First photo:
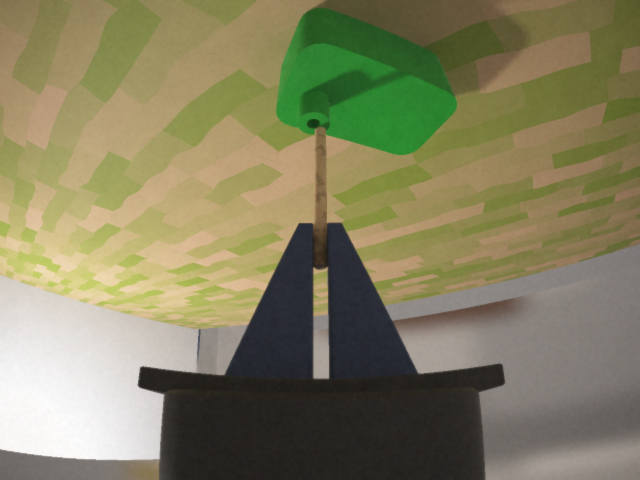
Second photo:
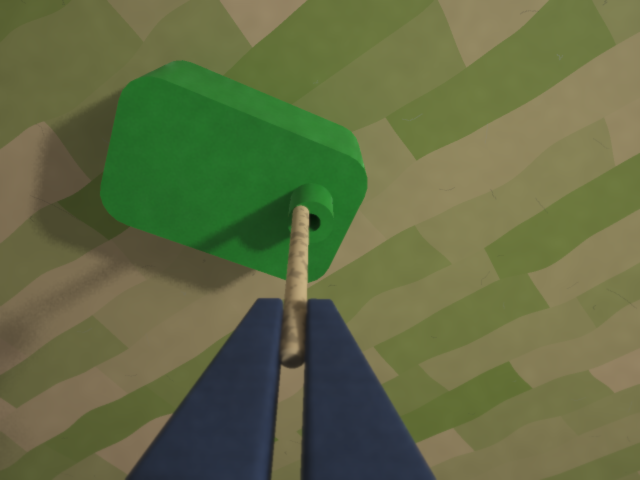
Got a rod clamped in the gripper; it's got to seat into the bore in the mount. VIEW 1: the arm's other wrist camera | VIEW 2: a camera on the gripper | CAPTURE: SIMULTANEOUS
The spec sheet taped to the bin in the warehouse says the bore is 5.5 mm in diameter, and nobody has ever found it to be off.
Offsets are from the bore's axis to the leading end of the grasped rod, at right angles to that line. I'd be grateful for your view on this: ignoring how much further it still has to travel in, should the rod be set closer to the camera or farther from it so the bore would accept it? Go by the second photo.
farther

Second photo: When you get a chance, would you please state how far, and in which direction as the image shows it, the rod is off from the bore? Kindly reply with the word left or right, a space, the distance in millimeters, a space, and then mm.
left 2.8 mm

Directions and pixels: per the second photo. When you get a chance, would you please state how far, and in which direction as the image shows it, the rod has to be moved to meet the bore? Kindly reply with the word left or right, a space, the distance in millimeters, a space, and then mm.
right 2.8 mm

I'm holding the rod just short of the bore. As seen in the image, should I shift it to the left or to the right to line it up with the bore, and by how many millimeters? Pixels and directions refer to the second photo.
To the right, 2.8 mm
